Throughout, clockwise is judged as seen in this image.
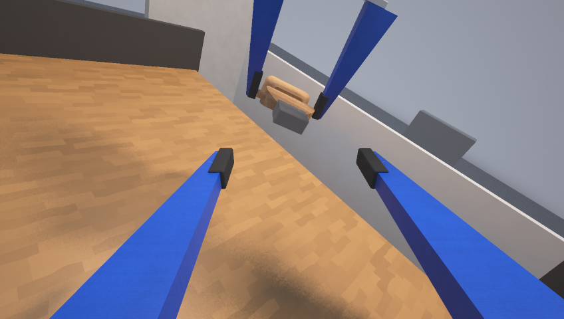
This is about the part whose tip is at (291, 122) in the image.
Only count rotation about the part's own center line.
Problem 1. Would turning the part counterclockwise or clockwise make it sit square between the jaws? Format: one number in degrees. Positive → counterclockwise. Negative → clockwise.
+7
